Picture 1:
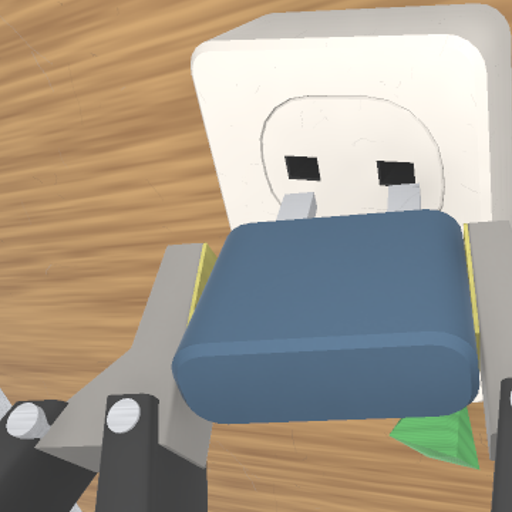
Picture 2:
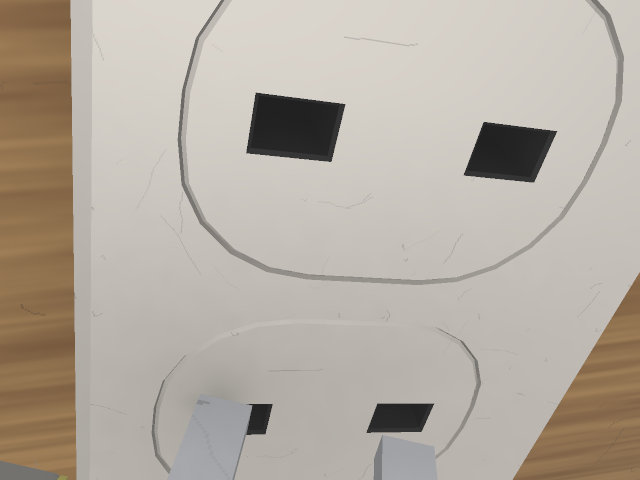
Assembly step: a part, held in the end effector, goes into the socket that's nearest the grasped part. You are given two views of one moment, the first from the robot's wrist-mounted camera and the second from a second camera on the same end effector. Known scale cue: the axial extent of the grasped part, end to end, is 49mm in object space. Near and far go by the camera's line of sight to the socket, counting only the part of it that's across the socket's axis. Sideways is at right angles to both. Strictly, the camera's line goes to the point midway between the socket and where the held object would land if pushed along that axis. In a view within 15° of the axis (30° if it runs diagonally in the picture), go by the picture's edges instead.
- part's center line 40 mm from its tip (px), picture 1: (330, 337)
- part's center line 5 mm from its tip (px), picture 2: (310, 461)

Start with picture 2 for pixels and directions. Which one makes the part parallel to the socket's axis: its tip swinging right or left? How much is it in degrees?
left, 14.5°

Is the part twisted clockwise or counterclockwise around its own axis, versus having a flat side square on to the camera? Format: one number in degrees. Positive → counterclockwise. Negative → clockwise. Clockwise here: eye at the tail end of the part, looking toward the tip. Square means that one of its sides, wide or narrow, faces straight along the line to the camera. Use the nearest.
-5.7

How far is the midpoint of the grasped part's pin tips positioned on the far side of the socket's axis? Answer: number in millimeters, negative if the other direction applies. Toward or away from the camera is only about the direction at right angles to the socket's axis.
-4.0

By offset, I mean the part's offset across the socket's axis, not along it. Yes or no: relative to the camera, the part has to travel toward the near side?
No
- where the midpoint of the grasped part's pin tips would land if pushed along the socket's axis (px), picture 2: (308, 401)
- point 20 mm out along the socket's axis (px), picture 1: (306, 218)
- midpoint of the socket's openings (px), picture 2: (321, 418)
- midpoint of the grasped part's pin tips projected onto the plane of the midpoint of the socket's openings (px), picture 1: (360, 186)
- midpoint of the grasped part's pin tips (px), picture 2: (314, 429)
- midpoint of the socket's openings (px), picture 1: (347, 171)

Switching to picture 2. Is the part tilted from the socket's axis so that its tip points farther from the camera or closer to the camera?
farther

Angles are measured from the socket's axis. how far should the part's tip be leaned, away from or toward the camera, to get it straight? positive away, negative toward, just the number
-10.4°
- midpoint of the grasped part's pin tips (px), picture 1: (352, 195)
